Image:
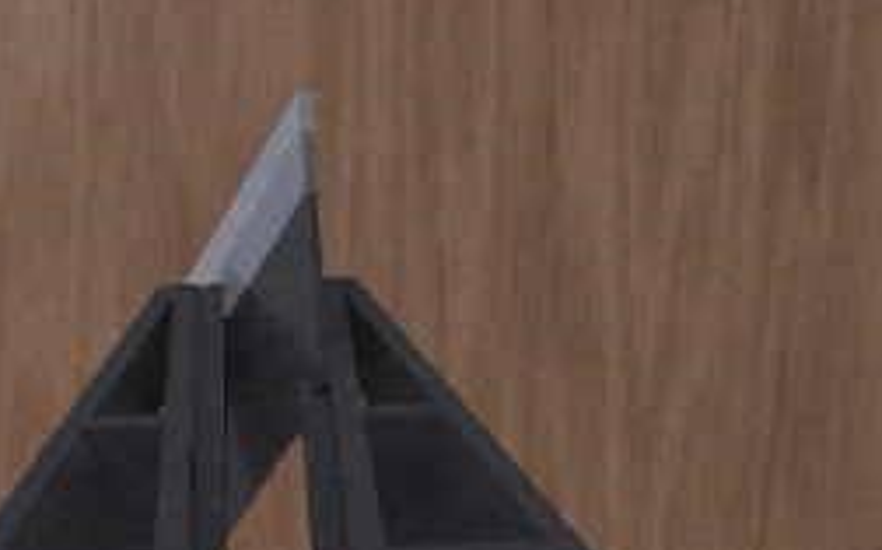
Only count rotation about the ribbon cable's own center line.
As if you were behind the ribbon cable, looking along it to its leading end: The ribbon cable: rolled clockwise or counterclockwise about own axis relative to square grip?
Clockwise
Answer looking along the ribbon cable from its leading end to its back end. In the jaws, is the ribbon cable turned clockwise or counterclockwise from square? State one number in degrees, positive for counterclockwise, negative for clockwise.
25
